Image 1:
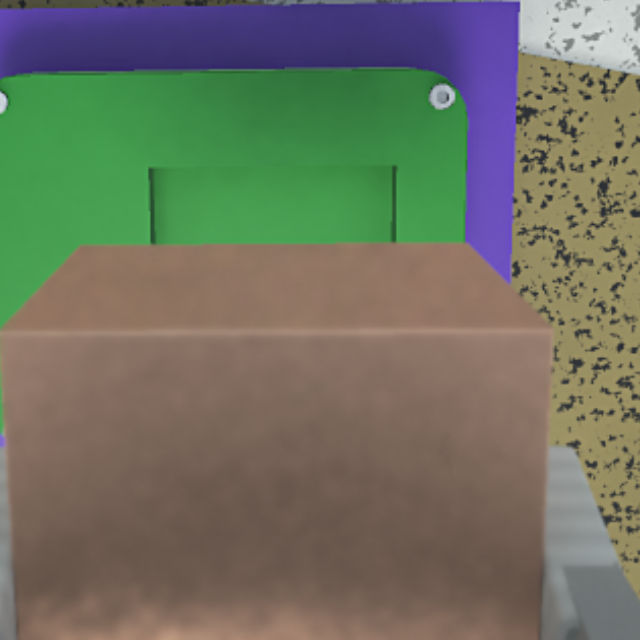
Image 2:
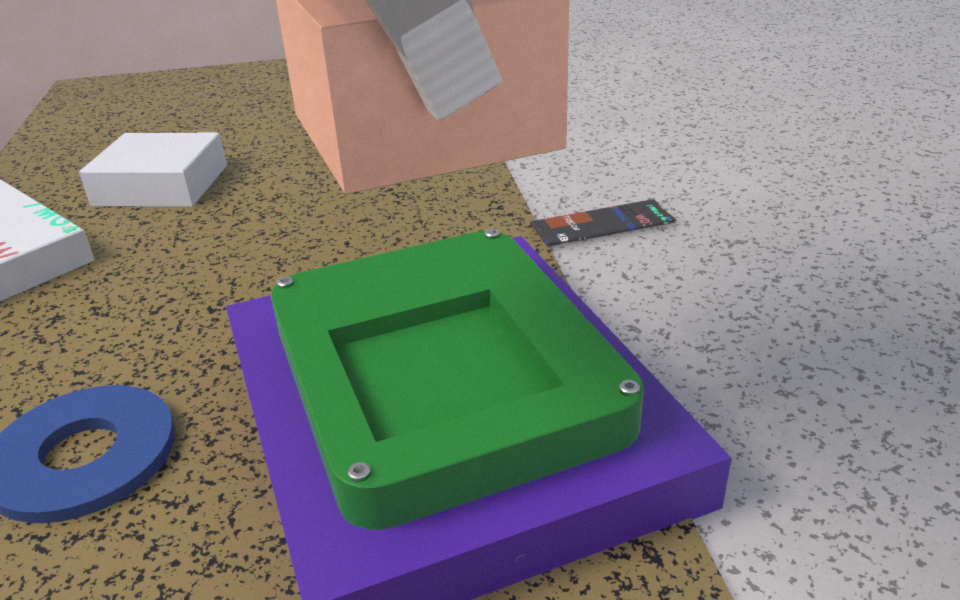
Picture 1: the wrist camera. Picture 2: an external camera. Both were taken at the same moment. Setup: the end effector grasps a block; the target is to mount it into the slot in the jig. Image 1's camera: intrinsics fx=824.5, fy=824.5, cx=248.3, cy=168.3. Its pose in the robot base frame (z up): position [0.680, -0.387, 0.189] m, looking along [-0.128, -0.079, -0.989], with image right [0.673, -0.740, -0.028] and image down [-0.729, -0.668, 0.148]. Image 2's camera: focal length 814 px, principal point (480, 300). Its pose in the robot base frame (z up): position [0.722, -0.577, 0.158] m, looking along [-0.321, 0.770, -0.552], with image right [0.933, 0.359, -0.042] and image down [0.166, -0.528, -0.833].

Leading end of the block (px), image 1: (274, 425)
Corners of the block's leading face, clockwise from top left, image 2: (295, 115), (481, 82), (566, 149), (345, 195)
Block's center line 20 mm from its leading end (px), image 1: (275, 511)
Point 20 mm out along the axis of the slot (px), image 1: (273, 318)
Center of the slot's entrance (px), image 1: (273, 286)
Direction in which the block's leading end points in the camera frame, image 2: [0.04, 0.83, 0.55]
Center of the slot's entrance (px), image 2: (439, 356)
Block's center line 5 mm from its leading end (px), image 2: (420, 109)
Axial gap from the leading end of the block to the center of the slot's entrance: 64 mm
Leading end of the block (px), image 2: (422, 131)
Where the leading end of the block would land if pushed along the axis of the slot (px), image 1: (273, 283)

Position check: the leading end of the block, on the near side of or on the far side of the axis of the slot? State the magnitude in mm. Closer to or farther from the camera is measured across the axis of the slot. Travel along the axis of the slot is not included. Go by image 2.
0 mm
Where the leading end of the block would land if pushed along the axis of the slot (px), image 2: (441, 355)
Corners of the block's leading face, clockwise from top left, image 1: (80, 244), (466, 241), (457, 596), (96, 594)

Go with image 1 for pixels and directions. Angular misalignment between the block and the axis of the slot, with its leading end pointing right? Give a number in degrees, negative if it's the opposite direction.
0
